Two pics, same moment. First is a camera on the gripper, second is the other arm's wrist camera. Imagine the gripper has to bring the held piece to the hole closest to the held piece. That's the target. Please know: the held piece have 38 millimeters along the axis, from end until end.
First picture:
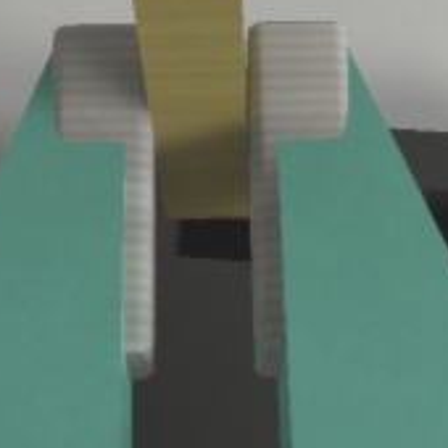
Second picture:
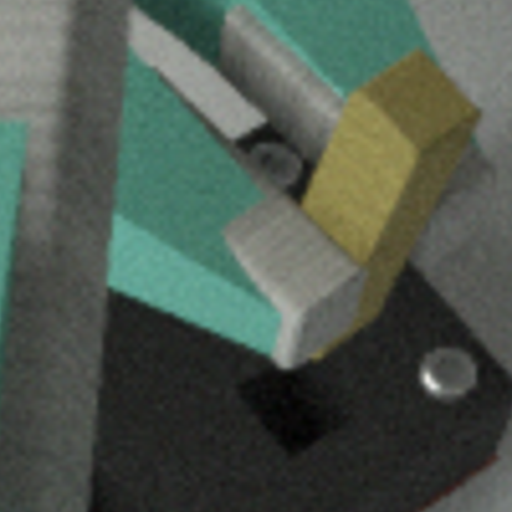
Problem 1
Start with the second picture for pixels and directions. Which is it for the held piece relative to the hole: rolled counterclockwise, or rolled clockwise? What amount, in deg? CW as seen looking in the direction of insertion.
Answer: 5.3 degrees counterclockwise

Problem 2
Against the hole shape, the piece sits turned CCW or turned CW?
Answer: CCW

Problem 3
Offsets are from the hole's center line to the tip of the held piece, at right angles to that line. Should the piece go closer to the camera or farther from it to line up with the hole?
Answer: Closer

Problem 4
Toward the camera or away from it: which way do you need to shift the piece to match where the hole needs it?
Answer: Toward

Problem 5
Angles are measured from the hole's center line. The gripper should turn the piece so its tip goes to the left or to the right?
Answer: So the tip goes to the right.

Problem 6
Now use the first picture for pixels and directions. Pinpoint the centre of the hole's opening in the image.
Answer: (219, 218)

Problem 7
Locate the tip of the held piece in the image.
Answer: (208, 182)

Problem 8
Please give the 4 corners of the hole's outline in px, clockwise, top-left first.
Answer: (179, 175), (264, 181), (259, 262), (172, 256)

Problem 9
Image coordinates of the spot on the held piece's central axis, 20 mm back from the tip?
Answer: (198, 74)

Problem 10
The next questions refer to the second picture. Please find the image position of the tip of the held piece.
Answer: (316, 310)

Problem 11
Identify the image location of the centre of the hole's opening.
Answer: (299, 399)

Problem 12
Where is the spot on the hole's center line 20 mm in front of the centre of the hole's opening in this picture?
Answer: (329, 297)

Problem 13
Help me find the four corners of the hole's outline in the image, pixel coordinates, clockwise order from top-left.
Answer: (233, 389), (308, 342), (364, 410), (290, 458)

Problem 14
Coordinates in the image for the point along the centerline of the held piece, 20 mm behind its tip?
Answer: (367, 207)

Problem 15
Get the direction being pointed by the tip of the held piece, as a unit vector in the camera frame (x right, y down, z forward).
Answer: [-0.34, 0.55, 0.76]

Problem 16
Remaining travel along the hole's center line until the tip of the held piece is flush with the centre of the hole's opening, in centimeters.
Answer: 1.4 cm

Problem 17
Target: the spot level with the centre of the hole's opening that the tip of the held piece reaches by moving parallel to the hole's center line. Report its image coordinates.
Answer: (295, 381)

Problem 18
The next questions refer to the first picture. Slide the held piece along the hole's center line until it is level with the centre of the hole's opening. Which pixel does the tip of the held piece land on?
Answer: (209, 233)
